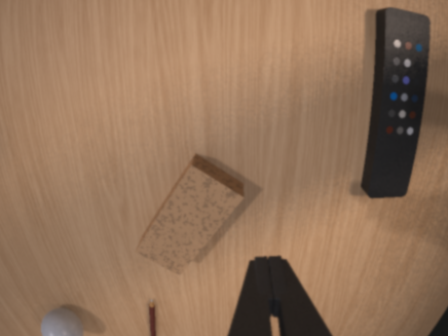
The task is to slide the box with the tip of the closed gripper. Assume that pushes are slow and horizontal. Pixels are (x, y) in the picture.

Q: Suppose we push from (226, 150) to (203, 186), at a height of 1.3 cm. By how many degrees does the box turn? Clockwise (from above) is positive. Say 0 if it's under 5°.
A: 0
